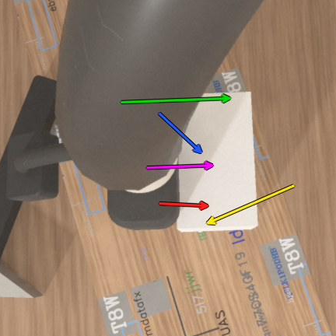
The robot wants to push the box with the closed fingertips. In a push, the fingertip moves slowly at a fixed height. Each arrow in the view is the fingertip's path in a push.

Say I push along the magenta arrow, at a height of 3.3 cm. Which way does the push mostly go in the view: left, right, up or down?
right

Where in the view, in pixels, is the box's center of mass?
[214, 165]

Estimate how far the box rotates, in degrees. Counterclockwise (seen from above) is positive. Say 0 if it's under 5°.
0
